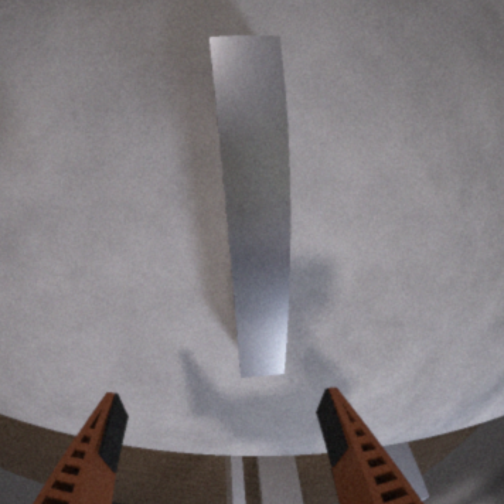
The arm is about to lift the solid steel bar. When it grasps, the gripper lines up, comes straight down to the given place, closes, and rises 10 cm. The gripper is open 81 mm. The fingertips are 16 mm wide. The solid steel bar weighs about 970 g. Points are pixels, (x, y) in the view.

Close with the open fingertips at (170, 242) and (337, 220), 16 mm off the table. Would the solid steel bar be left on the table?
No
